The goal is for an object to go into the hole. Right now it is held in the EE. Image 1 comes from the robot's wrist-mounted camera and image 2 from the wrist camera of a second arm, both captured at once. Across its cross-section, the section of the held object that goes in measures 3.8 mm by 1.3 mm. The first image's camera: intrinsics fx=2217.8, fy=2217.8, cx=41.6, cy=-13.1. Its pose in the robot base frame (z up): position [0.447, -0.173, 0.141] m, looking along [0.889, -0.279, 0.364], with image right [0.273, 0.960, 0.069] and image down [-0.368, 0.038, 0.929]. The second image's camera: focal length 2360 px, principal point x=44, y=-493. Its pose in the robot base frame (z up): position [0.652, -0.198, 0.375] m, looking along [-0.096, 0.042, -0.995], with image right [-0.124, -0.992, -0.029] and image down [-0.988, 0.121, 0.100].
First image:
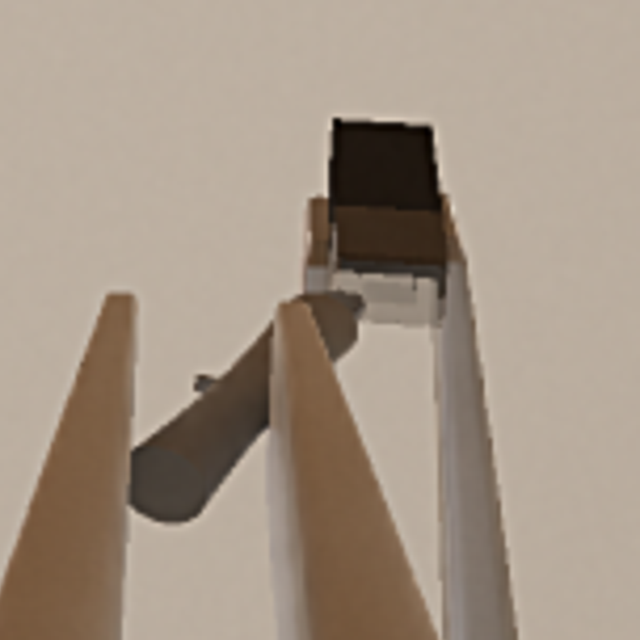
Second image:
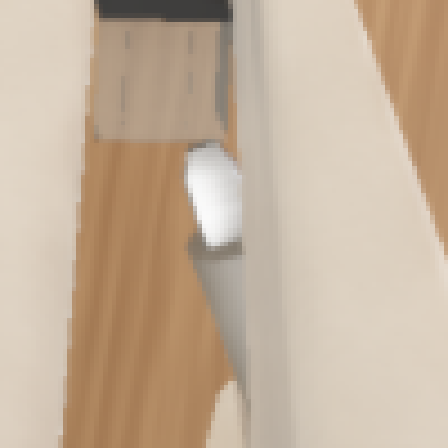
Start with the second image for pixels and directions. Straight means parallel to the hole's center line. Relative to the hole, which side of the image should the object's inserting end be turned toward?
Right

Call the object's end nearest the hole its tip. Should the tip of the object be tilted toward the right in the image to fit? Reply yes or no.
yes

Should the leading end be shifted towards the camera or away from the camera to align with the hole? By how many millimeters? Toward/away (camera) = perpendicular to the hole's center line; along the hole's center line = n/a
Towards, 0.5 mm

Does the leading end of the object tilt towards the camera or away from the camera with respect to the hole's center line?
Towards

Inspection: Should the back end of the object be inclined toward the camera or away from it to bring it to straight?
The back end should be inclined 12° toward the camera.

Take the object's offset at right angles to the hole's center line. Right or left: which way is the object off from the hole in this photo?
It's off to the right.

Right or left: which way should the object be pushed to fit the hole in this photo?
It should be pushed to the left.
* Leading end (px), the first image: x=348, y=296
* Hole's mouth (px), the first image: x=389, y=293
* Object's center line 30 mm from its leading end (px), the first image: x=206, y=440
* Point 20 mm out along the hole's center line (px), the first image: x=400, y=441
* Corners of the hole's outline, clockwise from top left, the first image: x=362, y=281, x=418, y=285, x=416, y=304, x=361, y=300
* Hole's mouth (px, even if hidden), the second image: x=154, y=128
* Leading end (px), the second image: x=202, y=145
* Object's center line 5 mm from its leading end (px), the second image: x=222, y=210
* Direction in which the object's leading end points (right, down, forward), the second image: [-0.28, -0.92, -0.26]
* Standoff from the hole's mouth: 1.1 mm
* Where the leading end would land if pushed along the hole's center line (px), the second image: x=203, y=128
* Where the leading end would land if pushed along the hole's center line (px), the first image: x=348, y=288
